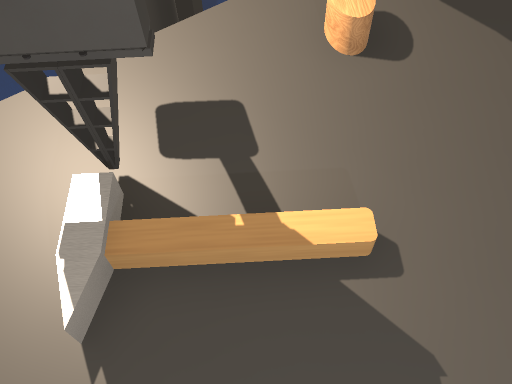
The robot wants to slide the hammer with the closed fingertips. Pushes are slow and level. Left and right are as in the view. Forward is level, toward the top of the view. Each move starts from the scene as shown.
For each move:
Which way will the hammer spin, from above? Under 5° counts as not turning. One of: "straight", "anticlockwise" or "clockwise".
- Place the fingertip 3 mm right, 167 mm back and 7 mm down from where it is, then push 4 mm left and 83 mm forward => clockwise
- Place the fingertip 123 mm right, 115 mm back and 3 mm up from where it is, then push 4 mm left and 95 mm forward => anticlockwise
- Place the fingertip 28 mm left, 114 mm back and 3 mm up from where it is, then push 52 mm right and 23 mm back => anticlockwise
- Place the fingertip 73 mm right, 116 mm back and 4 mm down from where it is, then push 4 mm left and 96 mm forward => anticlockwise
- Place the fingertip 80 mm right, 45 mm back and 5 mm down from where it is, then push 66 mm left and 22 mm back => clockwise
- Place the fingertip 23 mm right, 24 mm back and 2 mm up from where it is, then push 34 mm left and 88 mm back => clockwise
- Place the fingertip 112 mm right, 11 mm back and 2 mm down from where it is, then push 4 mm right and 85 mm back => clockwise
